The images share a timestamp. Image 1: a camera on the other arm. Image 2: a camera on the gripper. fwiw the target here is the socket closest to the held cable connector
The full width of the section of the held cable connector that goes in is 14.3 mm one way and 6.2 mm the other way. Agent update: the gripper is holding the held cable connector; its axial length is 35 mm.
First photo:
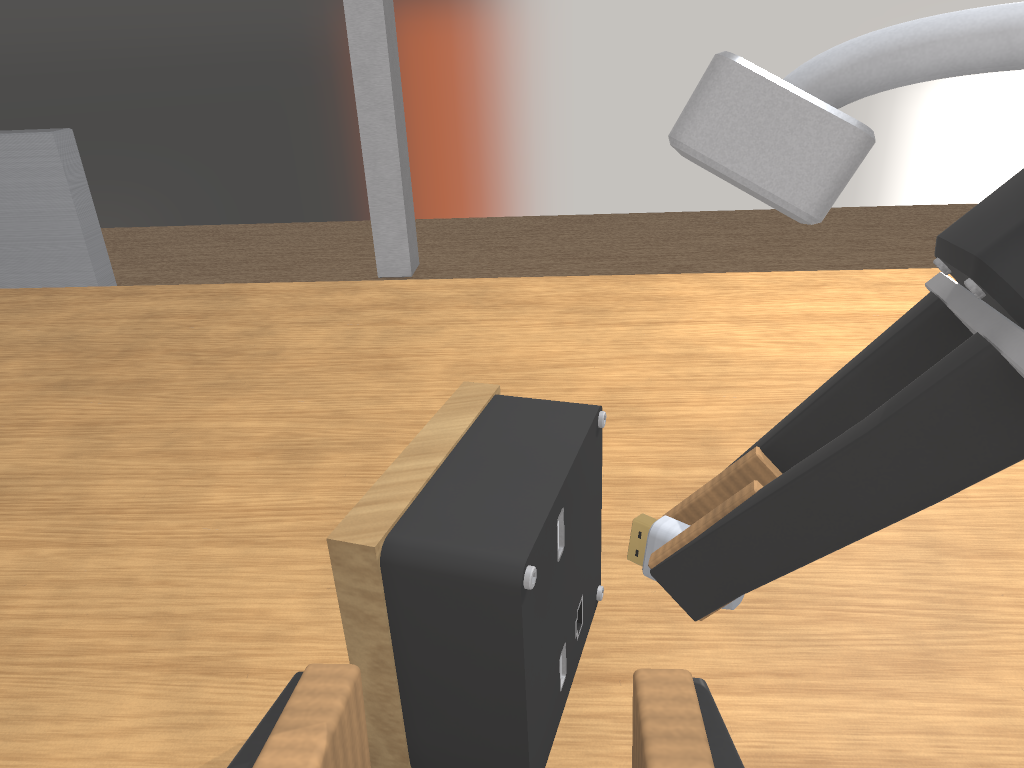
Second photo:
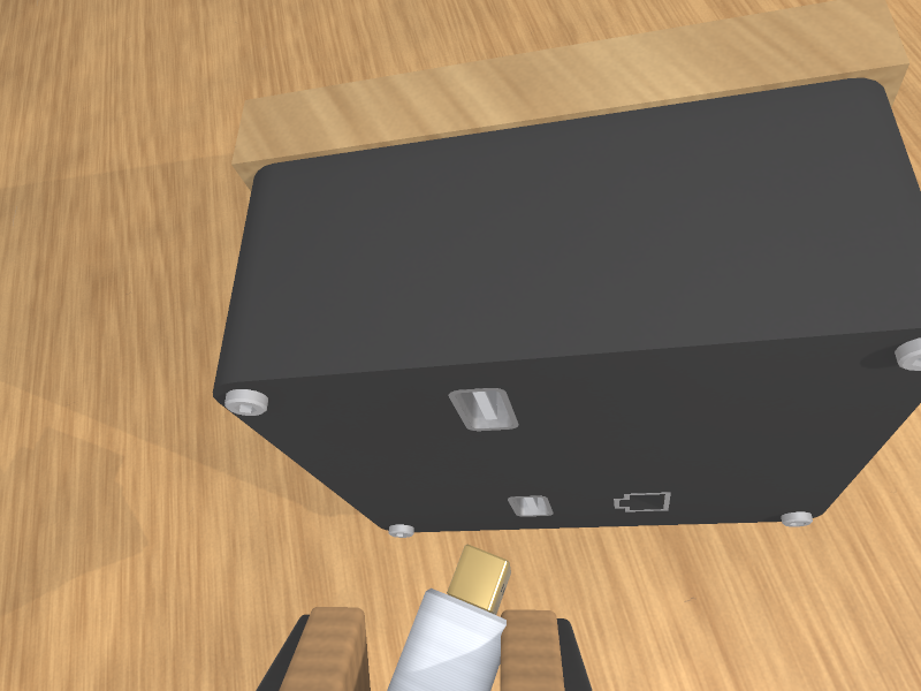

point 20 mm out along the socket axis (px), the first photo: [623, 545]

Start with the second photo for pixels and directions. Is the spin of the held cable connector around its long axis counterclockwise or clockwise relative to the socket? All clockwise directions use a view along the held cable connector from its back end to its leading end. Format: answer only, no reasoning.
clockwise
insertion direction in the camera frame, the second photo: [0.02, -0.89, 0.46]
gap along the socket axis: 23.0 mm
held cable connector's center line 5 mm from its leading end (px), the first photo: [648, 542]
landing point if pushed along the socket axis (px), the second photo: [489, 402]

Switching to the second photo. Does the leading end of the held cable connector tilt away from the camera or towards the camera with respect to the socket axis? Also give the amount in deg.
6.0° towards

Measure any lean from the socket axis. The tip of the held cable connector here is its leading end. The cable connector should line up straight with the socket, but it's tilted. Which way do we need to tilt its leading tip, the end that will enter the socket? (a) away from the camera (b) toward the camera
a
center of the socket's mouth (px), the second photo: [485, 410]
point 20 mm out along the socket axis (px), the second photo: [484, 540]

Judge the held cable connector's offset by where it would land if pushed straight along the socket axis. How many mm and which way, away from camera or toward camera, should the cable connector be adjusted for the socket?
3.2 mm away from the camera.

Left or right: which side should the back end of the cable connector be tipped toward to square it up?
Right

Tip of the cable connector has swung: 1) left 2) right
2

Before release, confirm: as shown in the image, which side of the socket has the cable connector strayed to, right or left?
Right

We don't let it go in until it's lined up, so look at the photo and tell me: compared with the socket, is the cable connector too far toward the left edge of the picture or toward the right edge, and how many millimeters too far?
Toward the right edge, 0.7 mm
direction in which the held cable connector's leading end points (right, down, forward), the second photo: [0.37, -0.87, 0.32]
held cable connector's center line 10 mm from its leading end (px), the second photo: [463, 631]
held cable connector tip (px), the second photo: [489, 558]
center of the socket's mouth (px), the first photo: [560, 534]
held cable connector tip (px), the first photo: [634, 536]
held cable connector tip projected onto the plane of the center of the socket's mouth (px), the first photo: [561, 524]
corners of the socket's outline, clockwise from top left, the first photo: [563, 509], [563, 547], [558, 560], [557, 521]
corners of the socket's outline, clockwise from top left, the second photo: [453, 393], [498, 390], [513, 426], [473, 429]
